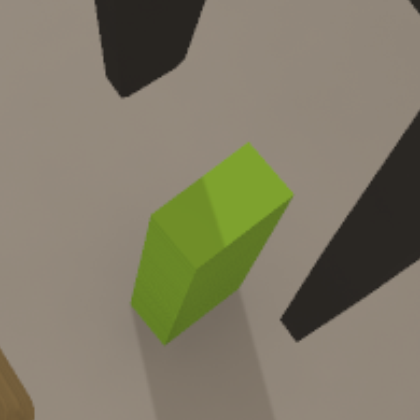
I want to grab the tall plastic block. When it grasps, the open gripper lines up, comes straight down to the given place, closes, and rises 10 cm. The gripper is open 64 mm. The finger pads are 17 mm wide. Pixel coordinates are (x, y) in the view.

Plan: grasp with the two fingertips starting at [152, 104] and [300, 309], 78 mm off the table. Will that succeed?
Yes
